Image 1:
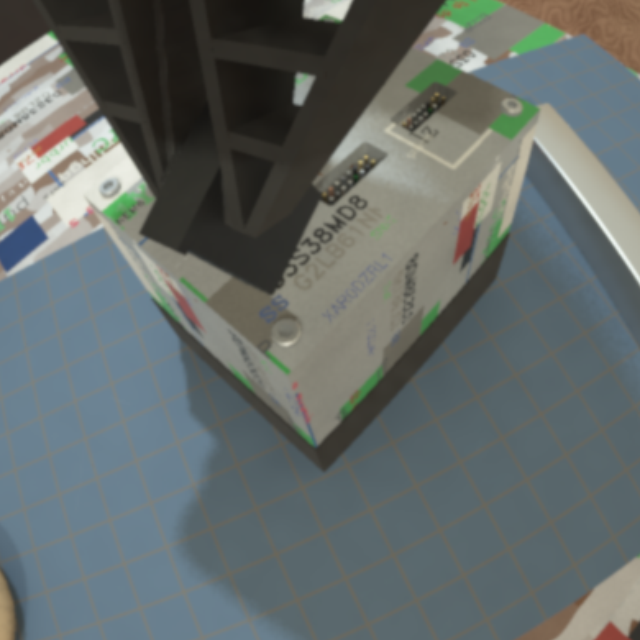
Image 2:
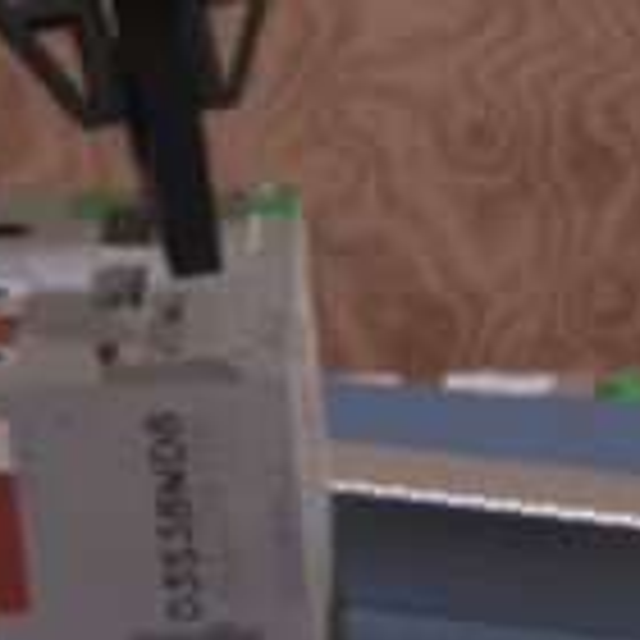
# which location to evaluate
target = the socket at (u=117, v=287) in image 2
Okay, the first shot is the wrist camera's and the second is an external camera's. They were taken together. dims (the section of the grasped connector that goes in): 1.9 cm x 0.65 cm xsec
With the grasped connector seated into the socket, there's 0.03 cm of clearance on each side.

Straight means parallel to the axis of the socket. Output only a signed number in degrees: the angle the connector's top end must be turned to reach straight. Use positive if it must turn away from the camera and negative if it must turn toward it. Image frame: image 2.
21.2
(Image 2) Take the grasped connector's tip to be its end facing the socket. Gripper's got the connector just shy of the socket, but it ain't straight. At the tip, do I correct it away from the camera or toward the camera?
Toward
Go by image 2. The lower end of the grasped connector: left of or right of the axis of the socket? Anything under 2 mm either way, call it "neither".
right
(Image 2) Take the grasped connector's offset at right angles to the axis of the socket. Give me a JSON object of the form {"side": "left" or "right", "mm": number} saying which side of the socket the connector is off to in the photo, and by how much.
{"side": "right", "mm": 9}
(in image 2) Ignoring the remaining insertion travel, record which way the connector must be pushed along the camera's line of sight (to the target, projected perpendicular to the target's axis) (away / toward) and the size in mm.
Away, 29 mm
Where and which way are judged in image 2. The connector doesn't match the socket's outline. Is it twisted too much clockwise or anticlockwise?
anticlockwise
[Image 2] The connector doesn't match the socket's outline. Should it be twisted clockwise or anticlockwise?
clockwise
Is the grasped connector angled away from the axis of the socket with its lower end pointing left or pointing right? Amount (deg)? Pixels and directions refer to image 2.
right, 1.6 deg
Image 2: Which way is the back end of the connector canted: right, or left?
It's canted left.
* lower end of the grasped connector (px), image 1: (283, 238)
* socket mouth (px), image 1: (348, 172)
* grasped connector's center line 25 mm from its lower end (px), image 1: (206, 178)
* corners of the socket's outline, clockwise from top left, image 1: (306, 191), (364, 140), (389, 154), (331, 207)
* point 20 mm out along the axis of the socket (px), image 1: (341, 101)
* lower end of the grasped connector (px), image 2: (182, 232)
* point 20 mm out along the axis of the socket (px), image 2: (100, 136)
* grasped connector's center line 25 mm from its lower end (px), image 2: (158, 65)
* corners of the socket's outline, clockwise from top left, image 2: (93, 266), (148, 264), (142, 308), (86, 310)
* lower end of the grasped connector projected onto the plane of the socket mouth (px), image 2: (195, 348)
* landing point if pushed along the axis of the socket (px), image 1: (295, 285)
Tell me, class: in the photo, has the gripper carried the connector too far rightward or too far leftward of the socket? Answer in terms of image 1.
It has carried it too far leftward.
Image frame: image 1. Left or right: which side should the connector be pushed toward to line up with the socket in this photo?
right
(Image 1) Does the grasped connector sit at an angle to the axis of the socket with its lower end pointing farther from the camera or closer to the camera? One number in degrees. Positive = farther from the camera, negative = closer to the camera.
14.2
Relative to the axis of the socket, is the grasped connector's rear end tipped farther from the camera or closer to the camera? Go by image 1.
closer
